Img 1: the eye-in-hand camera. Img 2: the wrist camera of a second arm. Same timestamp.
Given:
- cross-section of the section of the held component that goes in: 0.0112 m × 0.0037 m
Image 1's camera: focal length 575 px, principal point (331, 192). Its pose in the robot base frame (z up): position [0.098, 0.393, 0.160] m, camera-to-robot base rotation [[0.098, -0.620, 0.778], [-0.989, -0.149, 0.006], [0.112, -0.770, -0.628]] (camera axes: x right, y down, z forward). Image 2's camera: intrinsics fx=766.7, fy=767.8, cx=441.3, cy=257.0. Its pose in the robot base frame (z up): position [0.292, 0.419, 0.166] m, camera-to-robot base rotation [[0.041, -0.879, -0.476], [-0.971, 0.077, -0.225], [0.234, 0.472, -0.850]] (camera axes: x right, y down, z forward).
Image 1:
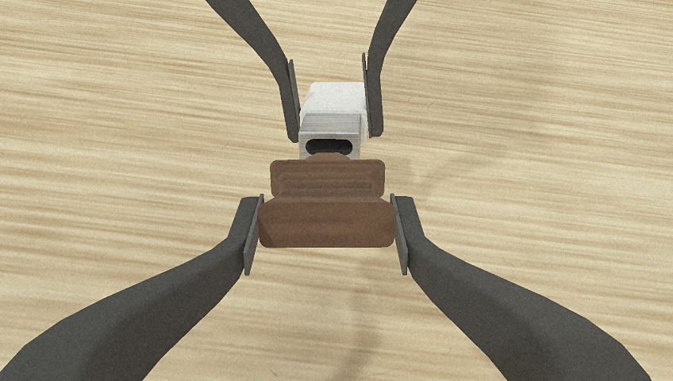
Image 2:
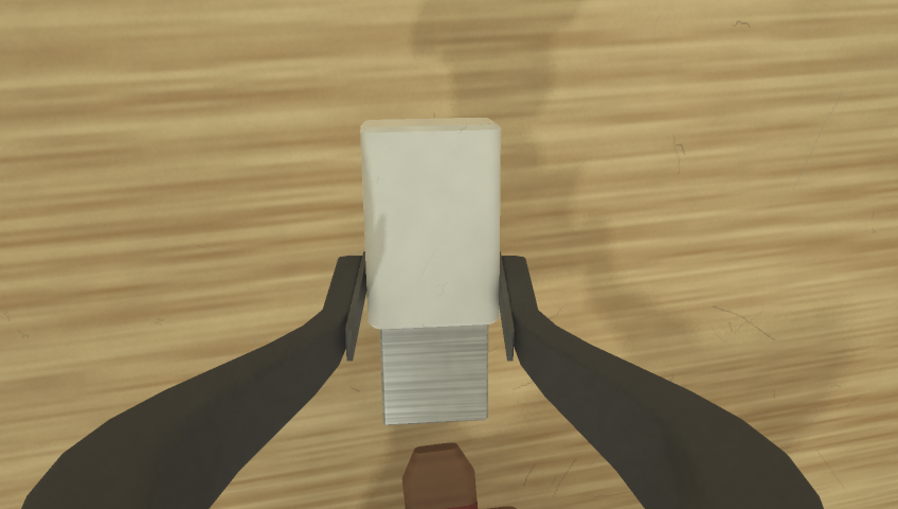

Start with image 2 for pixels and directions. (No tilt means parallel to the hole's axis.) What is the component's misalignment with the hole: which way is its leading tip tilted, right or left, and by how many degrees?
Left, 4 degrees

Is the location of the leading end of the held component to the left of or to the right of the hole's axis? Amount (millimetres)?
0 mm

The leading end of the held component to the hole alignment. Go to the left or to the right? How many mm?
0 mm
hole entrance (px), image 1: (329, 147)
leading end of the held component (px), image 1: (328, 156)
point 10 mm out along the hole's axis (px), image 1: (325, 162)
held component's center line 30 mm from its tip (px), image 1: (326, 209)
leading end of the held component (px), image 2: (435, 447)
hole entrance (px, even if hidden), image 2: (433, 411)
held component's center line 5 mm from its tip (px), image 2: (438, 477)
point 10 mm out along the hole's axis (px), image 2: (434, 470)
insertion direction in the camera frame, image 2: [-0.01, -0.96, -0.27]
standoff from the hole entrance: 6 mm
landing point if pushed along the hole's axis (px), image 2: (435, 411)
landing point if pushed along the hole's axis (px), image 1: (329, 147)

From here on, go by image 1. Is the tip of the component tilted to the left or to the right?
The tip is tilted to the left.

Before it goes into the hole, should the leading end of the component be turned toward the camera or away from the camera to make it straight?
toward

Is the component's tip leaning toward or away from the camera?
It's leaning away from the camera.
